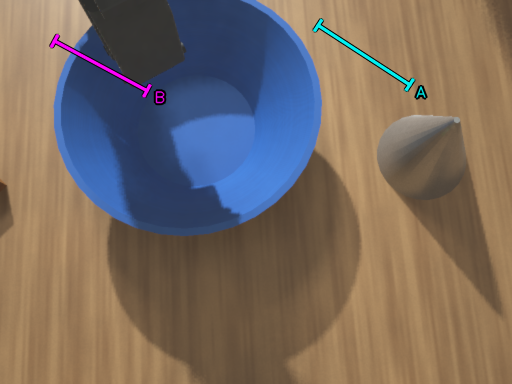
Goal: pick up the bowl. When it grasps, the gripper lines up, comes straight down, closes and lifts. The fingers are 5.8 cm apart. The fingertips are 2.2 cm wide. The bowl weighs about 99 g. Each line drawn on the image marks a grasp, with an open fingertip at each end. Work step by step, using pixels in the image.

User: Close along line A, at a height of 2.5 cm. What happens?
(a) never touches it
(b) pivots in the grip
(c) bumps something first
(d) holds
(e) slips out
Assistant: Open fingertips: (318, 25) and (409, 84)
Way in: clear.
Between the pads: nothing. They close 1.0 cm to the side of it.
Answer: a
